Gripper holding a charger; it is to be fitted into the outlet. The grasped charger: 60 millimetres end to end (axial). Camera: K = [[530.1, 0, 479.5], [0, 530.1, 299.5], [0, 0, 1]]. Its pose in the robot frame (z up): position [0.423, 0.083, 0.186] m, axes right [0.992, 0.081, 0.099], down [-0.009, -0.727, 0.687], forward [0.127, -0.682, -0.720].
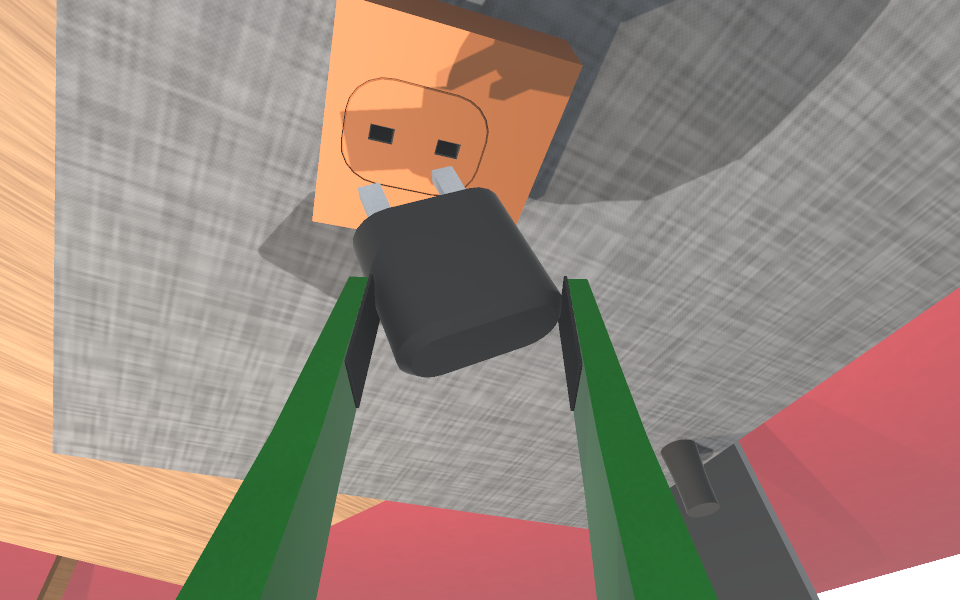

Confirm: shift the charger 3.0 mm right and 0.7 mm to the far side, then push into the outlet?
No. Tilt the charger's rear end 18 deg left and 8 deg to the near side, pivoting on its tip. Roll it 17 deg clockwise, as seen from its rear end. Then make that move, and slide it straight in.
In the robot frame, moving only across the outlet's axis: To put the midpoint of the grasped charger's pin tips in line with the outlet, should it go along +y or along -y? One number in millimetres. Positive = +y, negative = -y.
-0.7
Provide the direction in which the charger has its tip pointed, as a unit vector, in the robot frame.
[-0.31, 0.13, -0.94]
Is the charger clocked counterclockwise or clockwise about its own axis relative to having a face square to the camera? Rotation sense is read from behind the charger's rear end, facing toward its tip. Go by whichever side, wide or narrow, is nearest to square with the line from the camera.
clockwise
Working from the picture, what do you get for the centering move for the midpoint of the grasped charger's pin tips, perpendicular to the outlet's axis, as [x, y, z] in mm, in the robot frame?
[3.0, -0.7, 0.0]
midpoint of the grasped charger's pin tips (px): [405, 180]
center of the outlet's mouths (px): [415, 142]
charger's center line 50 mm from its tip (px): [470, 308]
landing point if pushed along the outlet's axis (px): [405, 139]
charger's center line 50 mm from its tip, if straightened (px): [405, 297]
